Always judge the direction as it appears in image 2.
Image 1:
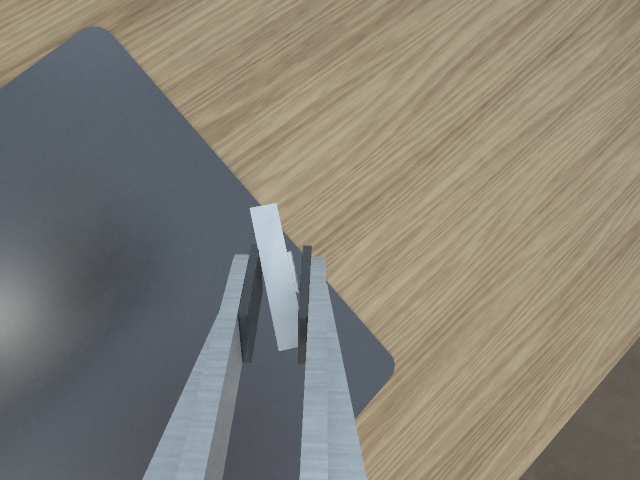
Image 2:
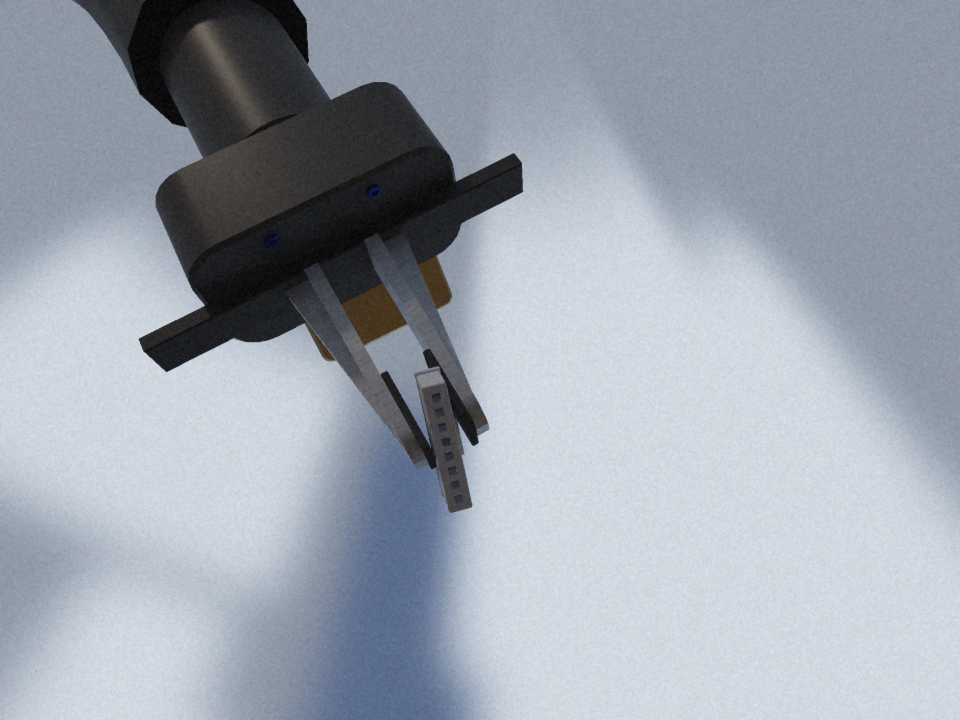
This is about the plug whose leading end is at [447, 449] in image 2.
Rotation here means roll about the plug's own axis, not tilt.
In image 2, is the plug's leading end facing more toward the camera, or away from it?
toward
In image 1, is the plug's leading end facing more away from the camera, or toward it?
away
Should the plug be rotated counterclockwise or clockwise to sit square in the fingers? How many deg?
14.2° counterclockwise
